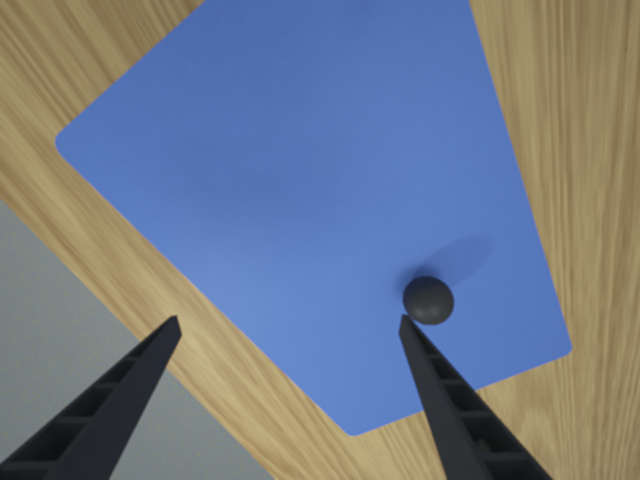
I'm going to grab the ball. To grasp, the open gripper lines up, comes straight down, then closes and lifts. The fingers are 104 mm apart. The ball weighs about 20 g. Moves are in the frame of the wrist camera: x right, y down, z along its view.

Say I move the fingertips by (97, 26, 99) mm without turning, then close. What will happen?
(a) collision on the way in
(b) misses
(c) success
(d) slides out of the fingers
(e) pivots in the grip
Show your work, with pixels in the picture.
Open fingertips: (357, 319) and (479, 318)
Their height above the table: 25 mm
Way in: clear.
The fingers overlap it by 13 mm from their tips.
They meet a corner or a slope.
That's too steep for friction to hold.
Answer: d
